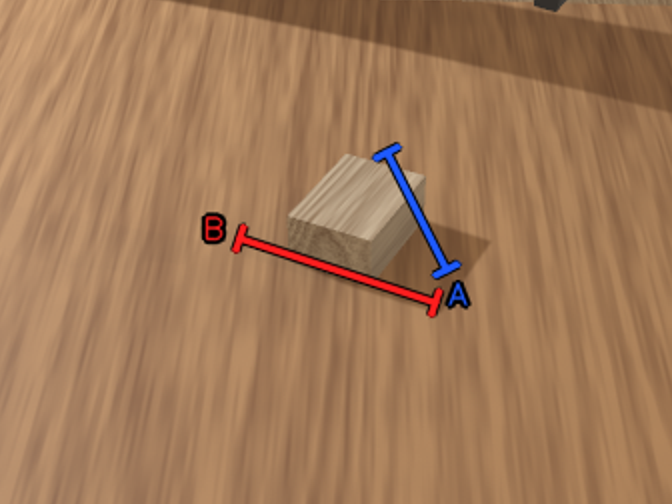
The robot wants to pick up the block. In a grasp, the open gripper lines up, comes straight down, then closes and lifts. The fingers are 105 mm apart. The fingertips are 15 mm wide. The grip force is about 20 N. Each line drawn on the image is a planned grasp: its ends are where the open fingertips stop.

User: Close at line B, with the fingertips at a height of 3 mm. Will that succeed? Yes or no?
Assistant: Yes
